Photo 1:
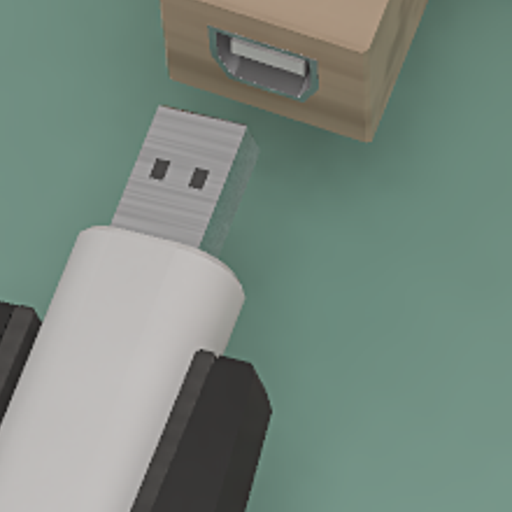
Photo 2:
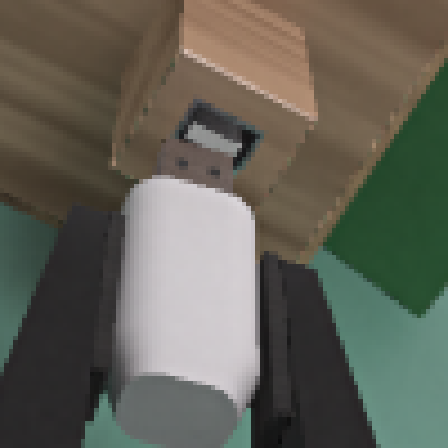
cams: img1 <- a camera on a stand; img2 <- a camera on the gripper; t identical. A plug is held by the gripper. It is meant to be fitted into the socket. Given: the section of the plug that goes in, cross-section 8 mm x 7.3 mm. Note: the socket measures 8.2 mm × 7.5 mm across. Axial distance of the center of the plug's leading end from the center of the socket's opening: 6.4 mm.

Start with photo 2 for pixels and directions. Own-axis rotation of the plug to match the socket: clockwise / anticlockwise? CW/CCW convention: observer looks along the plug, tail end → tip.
clockwise

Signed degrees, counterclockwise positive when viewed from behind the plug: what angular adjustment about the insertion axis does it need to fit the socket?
-12

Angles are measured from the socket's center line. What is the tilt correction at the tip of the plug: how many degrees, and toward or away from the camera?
2° away from the camera

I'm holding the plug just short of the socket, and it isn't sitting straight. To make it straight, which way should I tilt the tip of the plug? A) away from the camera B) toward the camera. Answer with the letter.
A

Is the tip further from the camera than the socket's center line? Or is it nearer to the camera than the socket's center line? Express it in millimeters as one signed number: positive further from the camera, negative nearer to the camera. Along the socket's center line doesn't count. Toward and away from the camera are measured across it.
1
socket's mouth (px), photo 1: [264, 66]
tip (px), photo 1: [215, 133]
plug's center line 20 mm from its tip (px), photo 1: [129, 347]
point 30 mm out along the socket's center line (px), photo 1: [133, 382]
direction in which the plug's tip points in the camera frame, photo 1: [0.33, -0.89, 0.32]
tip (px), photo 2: [190, 172]
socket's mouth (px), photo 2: [212, 144]
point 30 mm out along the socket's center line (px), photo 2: [213, 270]
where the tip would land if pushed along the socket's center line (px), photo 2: [190, 148]
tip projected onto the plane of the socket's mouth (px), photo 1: [242, 68]
